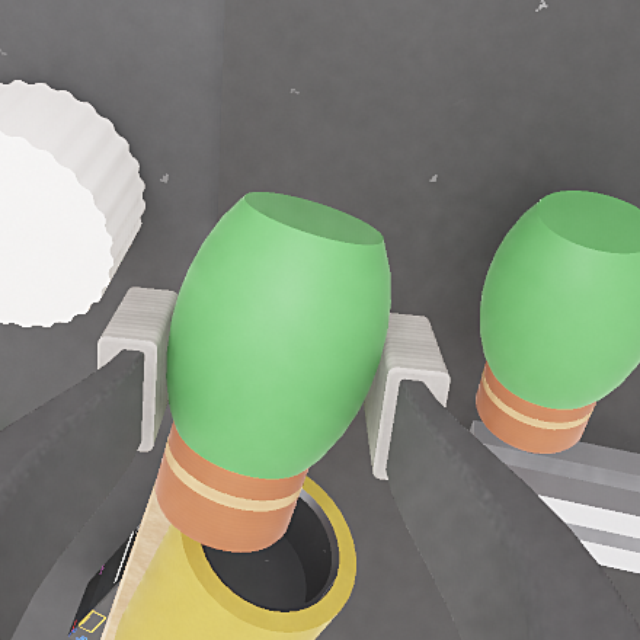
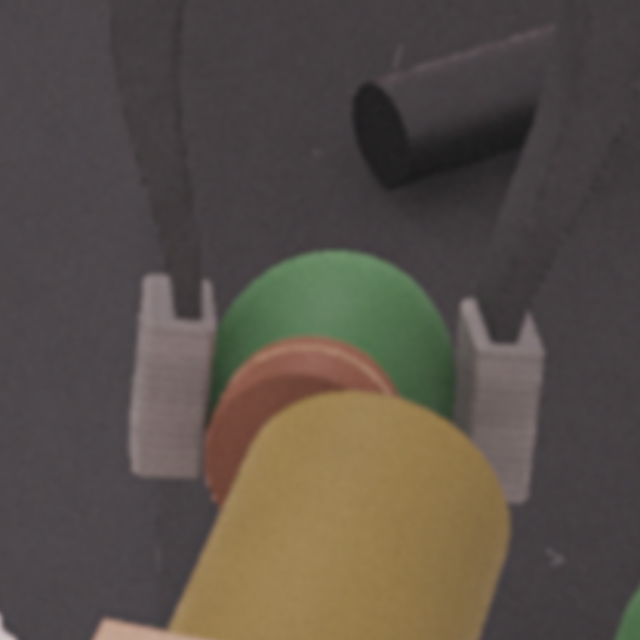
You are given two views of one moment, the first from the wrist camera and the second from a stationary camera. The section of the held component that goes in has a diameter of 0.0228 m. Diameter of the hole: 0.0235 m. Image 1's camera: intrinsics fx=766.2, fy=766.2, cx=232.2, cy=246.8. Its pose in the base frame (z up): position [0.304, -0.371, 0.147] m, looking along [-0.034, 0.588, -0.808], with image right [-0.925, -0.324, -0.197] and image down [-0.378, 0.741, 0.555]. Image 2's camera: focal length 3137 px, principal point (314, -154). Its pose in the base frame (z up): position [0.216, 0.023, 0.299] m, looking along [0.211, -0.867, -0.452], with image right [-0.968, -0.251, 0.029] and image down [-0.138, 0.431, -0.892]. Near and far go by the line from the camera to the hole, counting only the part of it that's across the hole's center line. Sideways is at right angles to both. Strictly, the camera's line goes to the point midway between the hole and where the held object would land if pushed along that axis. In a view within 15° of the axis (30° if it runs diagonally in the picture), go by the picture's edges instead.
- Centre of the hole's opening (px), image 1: (270, 536)
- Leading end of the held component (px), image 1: (220, 505)
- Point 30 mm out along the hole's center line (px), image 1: (343, 430)
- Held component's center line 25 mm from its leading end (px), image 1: (263, 373)
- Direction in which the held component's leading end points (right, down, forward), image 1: [-0.27, 0.92, 0.28]
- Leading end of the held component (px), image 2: (298, 464)
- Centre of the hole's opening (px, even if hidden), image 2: (375, 507)
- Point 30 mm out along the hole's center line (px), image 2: (432, 357)
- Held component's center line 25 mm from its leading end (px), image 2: (323, 401)
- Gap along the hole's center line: 4.0 mm
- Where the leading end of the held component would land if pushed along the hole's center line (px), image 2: (289, 485)
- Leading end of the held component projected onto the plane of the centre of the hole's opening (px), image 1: (213, 518)
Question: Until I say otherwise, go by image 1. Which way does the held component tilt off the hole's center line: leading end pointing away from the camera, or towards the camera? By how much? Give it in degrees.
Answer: 17 degrees towards
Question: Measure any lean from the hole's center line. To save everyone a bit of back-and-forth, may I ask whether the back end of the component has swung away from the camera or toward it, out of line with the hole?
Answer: Away
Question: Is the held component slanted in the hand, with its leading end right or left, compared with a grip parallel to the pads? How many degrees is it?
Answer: 11 degrees left
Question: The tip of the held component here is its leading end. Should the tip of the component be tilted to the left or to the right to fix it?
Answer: The tip should be tilted to the left.
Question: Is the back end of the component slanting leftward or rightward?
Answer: It slants leftward.
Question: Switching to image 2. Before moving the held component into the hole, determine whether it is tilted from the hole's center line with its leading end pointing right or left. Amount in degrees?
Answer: 1 degree right
